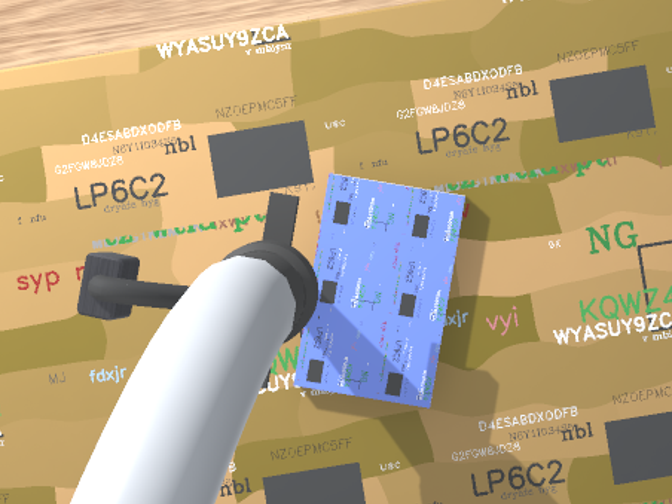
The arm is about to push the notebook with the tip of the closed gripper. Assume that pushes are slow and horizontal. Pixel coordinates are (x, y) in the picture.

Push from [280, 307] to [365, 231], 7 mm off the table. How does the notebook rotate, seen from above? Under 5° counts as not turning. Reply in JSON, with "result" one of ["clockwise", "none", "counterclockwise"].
{"result": "clockwise"}
